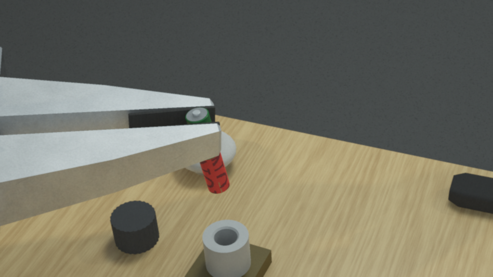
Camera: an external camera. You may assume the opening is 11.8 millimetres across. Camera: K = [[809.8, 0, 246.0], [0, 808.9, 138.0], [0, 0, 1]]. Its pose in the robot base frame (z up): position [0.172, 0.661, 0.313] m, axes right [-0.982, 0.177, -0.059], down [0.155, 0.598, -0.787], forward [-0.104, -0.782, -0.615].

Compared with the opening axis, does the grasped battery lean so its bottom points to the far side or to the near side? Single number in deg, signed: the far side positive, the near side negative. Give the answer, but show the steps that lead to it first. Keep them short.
Bottom at (219, 186)
30 mm back along its center line: (204, 138)
If it were straight, that would be at (213, 136)
The difference has a component of 0.6 px to the near side
At about 1.36 px/mm, that's 0.6 / 1.36 = 0.4 mm
Its back end leans asin(0.4 / 30) = 1° that way, so its bottom points to the far side
Final answer: 1
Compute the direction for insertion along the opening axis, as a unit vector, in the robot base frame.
[0.00, 0.00, -1.00]
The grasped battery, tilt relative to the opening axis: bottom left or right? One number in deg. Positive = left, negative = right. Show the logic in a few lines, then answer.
Bottom at (219, 186)
30 mm back along its center line: (204, 138)
If it were straight, that would be at (213, 136)
The difference has a component of 9.7 px left
At about 2.23 px/mm, that's 9.7 / 2.23 = 4.3 mm
Its back end leans asin(4.3 / 30) = 8° that way, so its bottom points right
Final answer: -8
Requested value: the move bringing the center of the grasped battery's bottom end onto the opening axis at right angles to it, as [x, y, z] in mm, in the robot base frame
[-0.5, 0.3, 0.0]
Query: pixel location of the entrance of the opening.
(225, 235)
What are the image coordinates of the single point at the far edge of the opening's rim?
(224, 227)
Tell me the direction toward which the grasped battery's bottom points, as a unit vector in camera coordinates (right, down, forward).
[0.20, 0.75, 0.62]
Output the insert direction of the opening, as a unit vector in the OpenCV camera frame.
[0.06, 0.79, 0.61]
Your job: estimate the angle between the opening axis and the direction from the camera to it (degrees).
45
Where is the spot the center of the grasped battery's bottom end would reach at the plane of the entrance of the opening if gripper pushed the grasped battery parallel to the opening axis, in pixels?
(224, 235)
